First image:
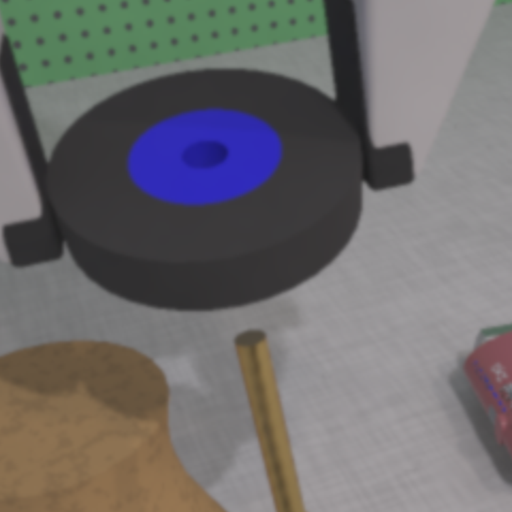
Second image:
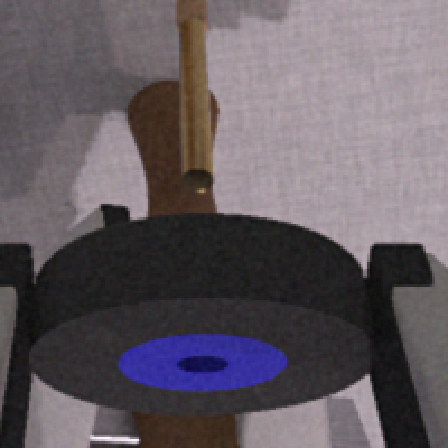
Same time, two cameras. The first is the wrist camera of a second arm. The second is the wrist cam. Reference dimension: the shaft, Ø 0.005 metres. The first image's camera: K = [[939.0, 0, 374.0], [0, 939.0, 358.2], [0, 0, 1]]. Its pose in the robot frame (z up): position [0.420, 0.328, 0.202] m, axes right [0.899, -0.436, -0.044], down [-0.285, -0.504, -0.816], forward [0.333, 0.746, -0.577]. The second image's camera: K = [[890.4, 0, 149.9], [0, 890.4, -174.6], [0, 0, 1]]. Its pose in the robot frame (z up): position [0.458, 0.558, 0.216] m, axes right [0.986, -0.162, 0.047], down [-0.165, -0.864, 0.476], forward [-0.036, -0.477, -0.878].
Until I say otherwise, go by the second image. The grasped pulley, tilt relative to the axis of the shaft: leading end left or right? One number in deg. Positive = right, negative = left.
0
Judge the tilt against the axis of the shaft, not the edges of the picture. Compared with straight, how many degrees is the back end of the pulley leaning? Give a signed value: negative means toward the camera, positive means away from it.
+17°
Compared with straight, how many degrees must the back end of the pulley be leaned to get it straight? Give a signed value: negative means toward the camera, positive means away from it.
-17°
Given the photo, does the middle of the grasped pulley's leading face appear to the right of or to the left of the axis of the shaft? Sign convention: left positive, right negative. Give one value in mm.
0.2
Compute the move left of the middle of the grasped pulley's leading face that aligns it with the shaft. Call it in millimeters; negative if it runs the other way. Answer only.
-0.2
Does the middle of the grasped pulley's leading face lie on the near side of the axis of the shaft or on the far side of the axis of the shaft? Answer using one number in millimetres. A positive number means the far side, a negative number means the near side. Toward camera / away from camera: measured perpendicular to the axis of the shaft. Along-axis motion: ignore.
-3.4
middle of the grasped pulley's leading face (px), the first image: [215, 208]
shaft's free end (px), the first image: [250, 337]
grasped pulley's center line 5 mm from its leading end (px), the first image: [210, 180]
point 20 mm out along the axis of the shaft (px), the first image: [221, 218]
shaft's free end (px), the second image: [197, 180]
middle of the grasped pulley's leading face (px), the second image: [199, 283]
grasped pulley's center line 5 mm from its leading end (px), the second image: [200, 324]
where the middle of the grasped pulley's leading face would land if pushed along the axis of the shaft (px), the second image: [195, 164]
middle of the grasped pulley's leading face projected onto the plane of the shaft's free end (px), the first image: [243, 328]
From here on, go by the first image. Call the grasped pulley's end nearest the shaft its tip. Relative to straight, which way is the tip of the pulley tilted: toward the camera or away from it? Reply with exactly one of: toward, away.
away
